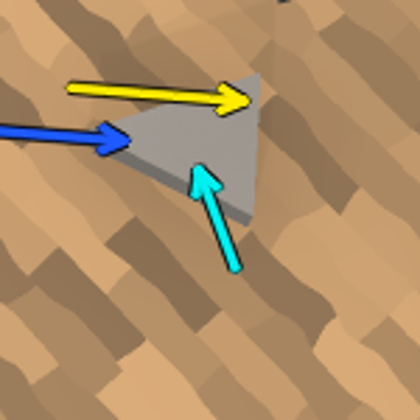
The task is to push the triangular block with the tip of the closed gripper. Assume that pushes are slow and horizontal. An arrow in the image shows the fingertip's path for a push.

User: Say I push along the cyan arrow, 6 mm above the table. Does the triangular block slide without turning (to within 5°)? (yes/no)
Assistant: no
